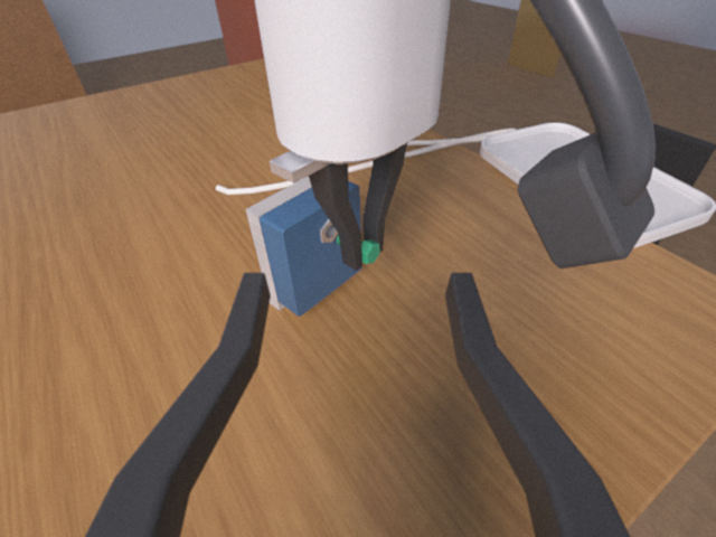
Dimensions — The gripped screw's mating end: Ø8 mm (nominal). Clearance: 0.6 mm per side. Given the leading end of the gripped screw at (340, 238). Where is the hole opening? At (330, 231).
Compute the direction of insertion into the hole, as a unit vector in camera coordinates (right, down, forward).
[-0.74, -0.44, 0.51]
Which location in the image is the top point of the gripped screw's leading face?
(343, 232)
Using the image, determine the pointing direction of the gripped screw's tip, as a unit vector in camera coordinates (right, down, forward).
[-0.75, -0.39, 0.53]
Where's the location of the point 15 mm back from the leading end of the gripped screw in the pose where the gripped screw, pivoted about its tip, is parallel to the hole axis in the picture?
(358, 248)
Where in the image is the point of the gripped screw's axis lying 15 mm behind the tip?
(358, 247)
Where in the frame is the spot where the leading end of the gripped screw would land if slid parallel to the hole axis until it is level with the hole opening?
(331, 232)
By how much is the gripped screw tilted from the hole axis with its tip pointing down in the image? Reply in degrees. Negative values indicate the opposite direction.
3
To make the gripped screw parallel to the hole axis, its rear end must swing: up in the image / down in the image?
Down
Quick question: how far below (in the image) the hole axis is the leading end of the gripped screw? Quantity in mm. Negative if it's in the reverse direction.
1
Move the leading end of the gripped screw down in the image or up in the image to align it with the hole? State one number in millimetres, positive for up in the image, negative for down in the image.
1
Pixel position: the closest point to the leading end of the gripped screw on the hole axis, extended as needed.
(340, 236)
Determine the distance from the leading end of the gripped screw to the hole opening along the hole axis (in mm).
8
